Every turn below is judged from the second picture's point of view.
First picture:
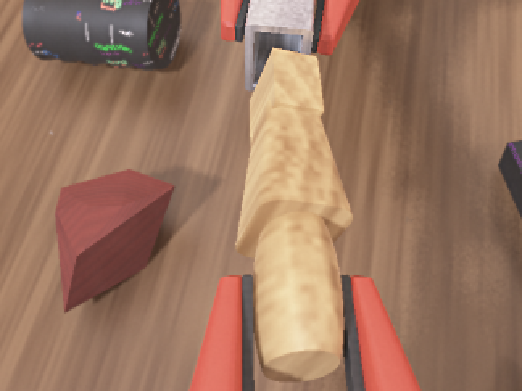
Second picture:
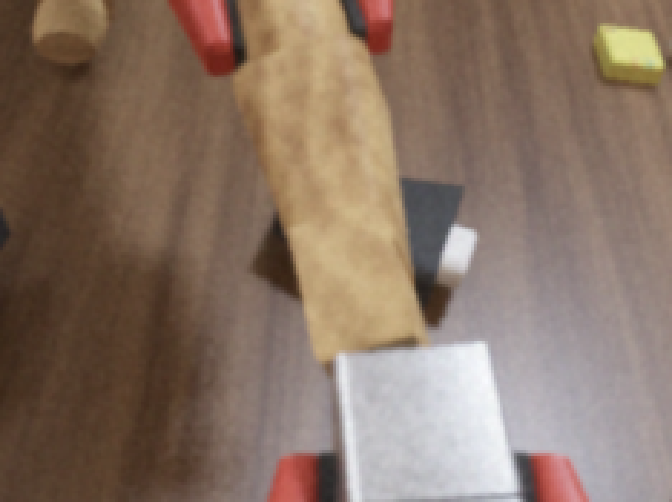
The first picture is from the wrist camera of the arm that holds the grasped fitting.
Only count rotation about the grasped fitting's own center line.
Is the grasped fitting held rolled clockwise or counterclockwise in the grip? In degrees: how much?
counterclockwise, 15°

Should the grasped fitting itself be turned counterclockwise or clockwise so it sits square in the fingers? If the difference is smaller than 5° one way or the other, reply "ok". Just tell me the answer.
clockwise
